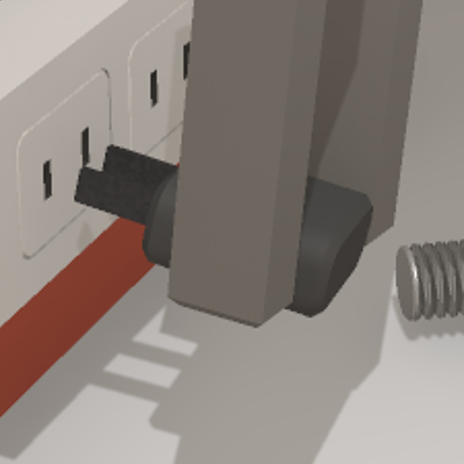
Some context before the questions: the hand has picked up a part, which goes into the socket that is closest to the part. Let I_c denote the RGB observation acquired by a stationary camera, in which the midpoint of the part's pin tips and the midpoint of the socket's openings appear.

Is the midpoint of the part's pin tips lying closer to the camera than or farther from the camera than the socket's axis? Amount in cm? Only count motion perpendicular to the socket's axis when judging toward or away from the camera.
0.52 cm farther
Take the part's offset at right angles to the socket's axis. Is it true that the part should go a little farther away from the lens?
No
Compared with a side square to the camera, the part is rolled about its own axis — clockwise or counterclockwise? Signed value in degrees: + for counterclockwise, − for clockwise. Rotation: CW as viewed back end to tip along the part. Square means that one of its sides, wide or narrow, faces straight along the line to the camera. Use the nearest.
+24.2
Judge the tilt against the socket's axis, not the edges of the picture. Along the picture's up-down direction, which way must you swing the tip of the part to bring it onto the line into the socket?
Downward
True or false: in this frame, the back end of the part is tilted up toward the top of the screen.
False
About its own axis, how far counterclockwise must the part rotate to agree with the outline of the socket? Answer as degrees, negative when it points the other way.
+11.1
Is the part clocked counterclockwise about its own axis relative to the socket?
no
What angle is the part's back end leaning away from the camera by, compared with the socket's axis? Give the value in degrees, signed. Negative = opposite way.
+10.9
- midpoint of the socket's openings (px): [66, 163]
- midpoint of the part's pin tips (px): [91, 171]
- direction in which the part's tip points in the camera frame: [-0.91, -0.31, 0.28]
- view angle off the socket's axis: 62.3°
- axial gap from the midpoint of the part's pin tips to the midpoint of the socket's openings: 0.24 cm
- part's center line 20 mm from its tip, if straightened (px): [192, 198]
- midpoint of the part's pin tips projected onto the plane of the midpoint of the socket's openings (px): [79, 168]
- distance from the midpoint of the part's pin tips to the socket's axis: 0.52 cm
